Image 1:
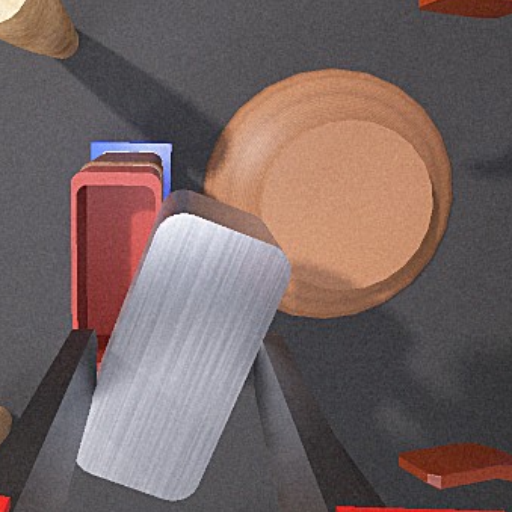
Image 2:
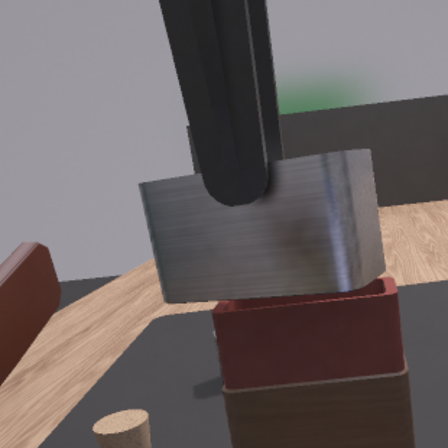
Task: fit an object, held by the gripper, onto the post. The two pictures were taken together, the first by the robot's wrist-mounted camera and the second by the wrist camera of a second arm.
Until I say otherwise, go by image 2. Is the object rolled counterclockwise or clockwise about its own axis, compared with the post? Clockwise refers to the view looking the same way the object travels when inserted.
Clockwise

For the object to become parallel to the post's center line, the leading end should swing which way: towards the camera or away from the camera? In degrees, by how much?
Away, 2.3 degrees

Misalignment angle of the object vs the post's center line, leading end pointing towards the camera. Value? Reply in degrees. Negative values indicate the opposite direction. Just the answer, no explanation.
2.3

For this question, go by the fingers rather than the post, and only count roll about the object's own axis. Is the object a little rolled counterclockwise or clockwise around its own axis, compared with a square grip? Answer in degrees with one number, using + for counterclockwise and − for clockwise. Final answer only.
-19.8

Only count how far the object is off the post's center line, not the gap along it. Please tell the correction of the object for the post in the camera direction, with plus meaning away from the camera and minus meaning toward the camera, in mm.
+15 mm

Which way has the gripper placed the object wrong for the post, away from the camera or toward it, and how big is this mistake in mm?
Toward the camera, 15 mm.
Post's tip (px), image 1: [115, 277]
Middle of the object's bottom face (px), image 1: [178, 310]
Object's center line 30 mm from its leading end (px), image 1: [178, 362]
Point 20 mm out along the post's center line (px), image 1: [109, 300]
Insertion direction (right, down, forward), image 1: [-0.02, -0.19, 0.98]
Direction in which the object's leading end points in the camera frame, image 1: [0.02, -0.22, 0.97]
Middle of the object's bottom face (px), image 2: [274, 286]
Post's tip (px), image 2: [306, 293]
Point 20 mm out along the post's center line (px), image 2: [297, 225]
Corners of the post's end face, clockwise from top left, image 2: [225, 294], [393, 276], [398, 293], [208, 314]
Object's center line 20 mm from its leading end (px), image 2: [261, 210]
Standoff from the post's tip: 7 mm
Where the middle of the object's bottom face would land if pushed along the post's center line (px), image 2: [278, 311]
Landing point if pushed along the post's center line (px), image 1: [177, 302]
